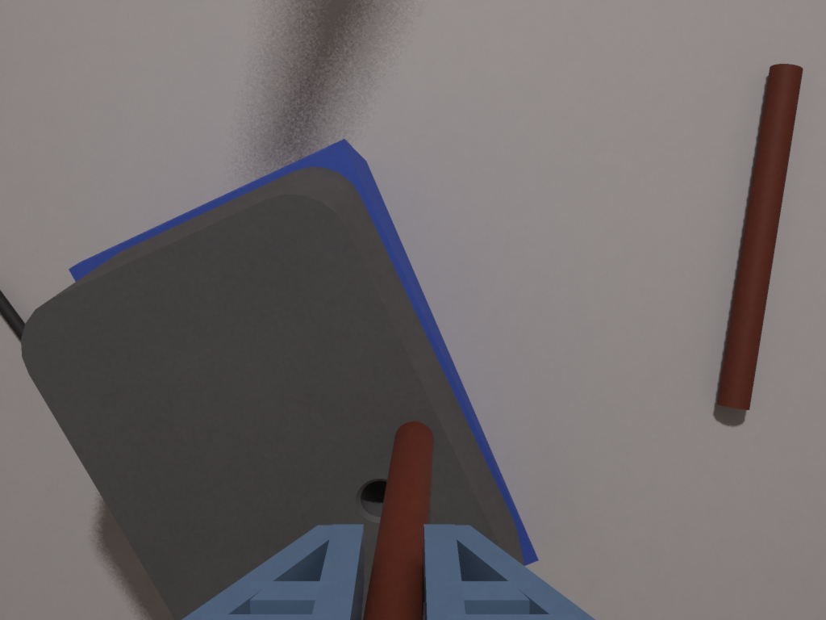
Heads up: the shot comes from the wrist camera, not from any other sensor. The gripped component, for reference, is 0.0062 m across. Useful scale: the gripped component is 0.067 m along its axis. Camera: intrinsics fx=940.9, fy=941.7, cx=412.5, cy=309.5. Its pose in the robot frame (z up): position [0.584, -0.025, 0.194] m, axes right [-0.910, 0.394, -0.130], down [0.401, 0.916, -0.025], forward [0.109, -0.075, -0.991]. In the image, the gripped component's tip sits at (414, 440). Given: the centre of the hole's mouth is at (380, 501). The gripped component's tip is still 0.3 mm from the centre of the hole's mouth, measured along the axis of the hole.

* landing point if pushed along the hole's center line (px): (414, 439)
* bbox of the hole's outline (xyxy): [360, 482, 400, 519]

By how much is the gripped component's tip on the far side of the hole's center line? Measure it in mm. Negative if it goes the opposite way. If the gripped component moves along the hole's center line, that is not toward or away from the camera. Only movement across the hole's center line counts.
-10.8
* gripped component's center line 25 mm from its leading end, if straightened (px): (414, 515)

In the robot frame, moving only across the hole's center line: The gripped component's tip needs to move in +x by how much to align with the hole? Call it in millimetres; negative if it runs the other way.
9.3

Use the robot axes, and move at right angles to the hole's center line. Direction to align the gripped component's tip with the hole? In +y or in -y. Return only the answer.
+y

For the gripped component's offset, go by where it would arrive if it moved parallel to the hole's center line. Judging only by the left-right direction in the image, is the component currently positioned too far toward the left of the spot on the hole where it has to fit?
No

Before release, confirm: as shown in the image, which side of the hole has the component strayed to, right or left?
Right
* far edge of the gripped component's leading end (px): (413, 458)

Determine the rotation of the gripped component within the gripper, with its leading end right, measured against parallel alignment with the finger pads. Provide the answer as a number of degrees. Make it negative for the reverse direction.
3

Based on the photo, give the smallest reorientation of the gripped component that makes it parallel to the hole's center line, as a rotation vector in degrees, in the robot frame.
[-3, -1, 0]
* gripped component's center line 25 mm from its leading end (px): (406, 509)

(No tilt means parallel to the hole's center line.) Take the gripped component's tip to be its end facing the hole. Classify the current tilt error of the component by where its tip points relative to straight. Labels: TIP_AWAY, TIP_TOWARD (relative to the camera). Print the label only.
TIP_AWAY

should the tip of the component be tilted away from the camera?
no
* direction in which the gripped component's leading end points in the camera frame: [0.04, -0.23, 0.97]

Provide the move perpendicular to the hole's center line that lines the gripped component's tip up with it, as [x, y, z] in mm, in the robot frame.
[9.3, 7.0, -2.3]
